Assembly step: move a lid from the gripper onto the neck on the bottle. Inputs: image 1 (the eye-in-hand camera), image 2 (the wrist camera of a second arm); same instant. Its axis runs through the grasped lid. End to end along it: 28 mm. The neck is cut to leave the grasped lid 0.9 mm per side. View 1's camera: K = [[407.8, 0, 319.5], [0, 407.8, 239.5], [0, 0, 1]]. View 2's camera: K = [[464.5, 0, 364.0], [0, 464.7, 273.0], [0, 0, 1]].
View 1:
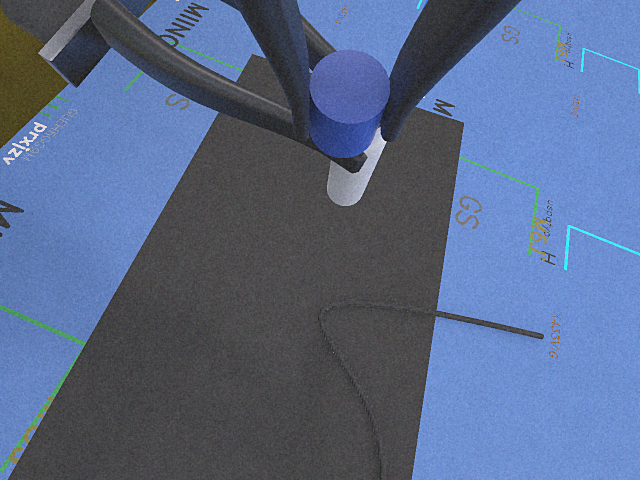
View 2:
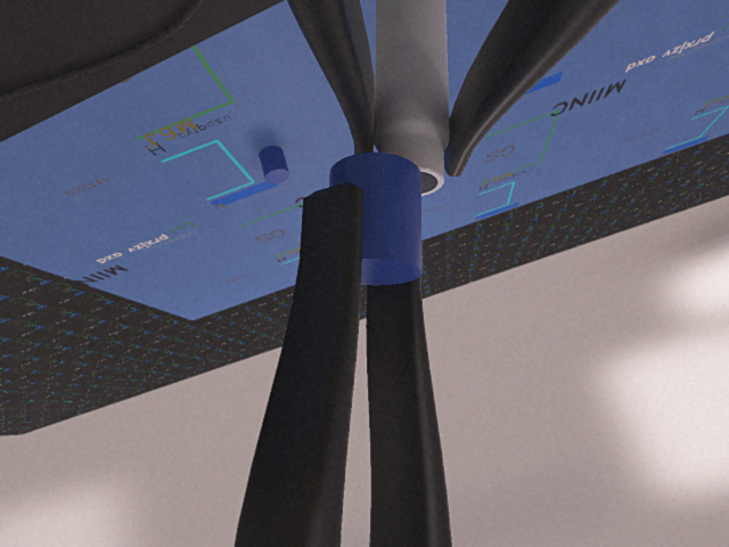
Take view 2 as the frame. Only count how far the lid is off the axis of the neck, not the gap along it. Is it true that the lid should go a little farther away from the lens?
Yes

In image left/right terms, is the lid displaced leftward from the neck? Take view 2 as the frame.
Yes
